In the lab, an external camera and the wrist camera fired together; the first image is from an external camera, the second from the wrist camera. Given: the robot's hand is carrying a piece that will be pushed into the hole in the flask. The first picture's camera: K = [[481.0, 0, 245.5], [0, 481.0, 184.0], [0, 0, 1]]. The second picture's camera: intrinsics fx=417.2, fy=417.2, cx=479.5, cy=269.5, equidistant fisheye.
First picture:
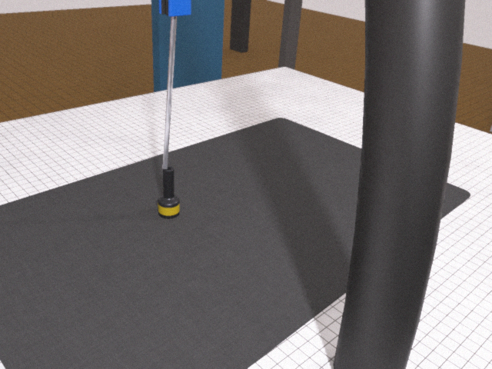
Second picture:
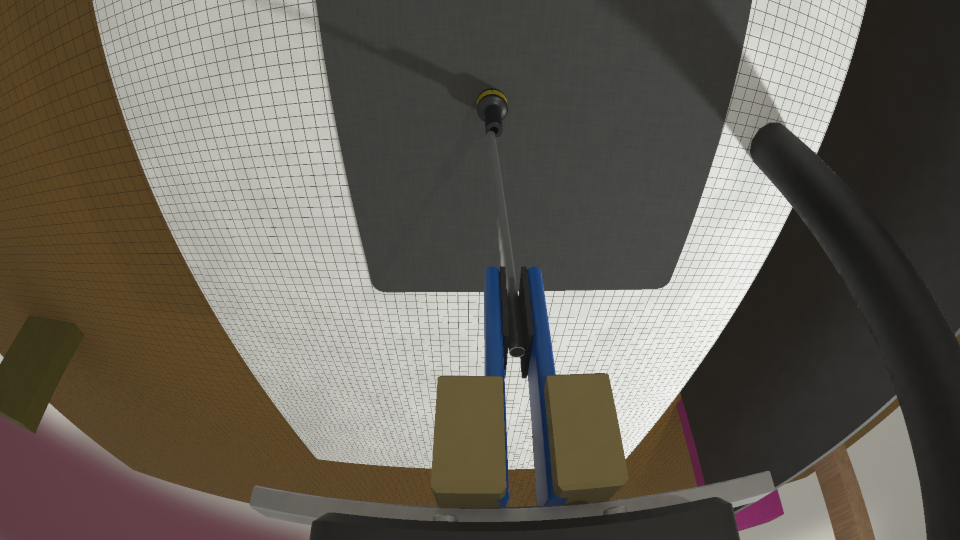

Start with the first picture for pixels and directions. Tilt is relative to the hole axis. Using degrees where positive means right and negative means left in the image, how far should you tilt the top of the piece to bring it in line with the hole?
-4°
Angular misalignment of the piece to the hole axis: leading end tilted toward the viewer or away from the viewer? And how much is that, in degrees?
Toward, 2 deg
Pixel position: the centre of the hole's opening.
[168, 168]
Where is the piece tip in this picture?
[165, 168]
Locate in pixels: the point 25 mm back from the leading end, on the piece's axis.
[166, 144]
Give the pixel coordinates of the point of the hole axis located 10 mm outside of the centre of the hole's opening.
[168, 159]
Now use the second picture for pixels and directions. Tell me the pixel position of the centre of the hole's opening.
[494, 130]
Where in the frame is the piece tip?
[490, 134]
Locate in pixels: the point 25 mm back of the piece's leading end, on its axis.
[493, 149]
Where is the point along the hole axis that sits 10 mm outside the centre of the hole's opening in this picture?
[494, 137]
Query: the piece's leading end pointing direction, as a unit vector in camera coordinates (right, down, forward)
[-0.02, -0.63, 0.78]
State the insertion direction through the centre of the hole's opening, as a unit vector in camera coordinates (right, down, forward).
[0.00, -0.69, 0.73]
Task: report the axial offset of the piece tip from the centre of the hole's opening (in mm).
0.3 mm
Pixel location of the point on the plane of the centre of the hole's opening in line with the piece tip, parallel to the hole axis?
[490, 134]
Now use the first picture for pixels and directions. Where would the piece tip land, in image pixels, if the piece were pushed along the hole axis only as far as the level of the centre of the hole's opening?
[165, 168]
